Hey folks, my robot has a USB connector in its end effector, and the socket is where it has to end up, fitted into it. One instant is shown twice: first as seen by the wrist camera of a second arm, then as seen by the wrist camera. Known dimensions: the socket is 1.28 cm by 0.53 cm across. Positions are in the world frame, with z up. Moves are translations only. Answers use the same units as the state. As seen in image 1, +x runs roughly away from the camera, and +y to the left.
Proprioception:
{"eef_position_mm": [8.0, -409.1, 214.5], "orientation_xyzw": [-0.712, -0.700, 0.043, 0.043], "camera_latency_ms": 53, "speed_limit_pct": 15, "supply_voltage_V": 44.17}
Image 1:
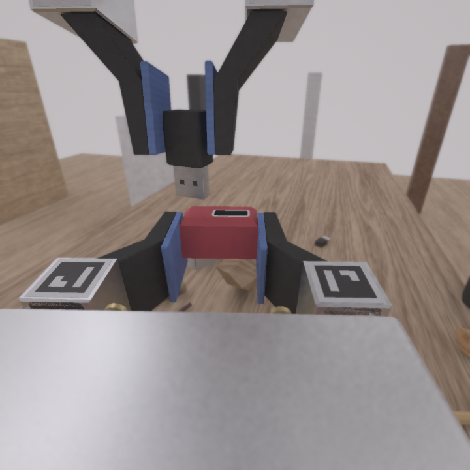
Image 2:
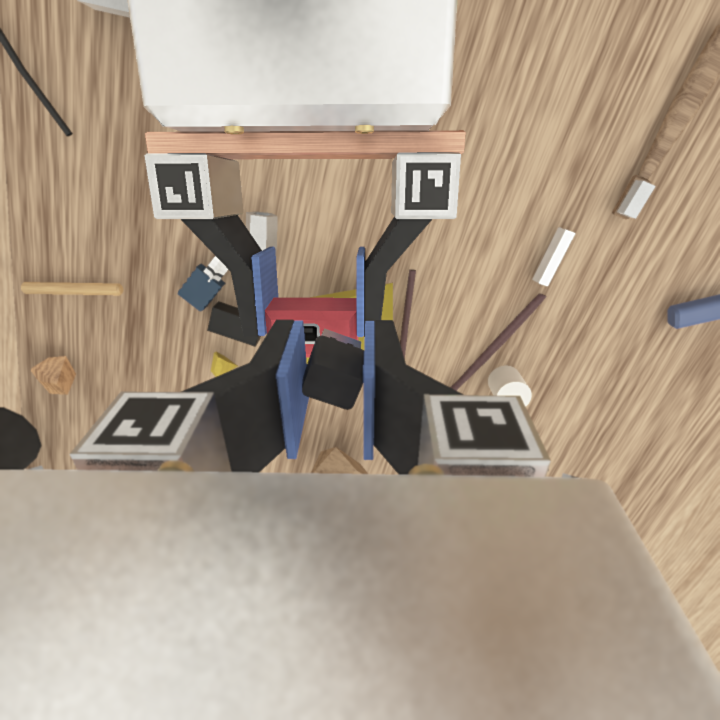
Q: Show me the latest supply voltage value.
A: 44.17 V

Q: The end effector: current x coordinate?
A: 8.0

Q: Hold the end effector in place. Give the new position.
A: [8.0, -409.1, 214.5]

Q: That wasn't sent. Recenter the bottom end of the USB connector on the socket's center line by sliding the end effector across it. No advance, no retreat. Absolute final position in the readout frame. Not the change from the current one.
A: [8.3, -423.3, 214.5]
